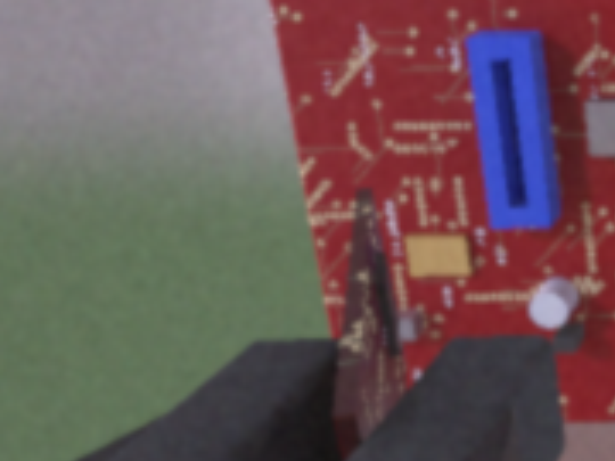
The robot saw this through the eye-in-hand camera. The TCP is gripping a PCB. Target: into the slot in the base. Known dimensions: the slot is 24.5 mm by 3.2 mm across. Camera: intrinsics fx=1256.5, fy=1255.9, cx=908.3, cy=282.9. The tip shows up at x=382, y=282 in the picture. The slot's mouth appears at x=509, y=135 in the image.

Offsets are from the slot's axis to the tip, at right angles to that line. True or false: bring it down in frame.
False
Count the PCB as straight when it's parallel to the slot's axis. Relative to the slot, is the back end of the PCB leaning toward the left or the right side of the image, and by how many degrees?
Toward the right side, 19 degrees
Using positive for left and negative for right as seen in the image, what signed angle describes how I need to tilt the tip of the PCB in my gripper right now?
-19°
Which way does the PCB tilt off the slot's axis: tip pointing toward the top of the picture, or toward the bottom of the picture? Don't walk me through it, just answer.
up
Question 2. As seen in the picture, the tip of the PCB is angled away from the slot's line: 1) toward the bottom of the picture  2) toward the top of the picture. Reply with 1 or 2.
2
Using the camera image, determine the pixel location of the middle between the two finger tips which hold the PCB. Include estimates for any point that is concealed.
x=411, y=397
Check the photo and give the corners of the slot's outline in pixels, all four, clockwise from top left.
x=489, y=59, x=510, y=58, x=528, y=208, x=508, y=208
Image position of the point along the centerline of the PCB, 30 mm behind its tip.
x=377, y=415
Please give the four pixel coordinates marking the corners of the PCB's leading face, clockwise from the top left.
x=356, y=188, x=371, y=186, x=407, y=368, x=392, y=371
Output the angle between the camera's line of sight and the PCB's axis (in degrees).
24°
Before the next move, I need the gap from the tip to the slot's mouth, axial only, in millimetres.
64 mm
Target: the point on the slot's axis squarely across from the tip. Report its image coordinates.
x=349, y=269
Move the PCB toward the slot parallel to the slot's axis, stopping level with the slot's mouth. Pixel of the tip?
x=532, y=144
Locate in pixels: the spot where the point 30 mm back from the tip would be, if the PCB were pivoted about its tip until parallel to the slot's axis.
x=258, y=396
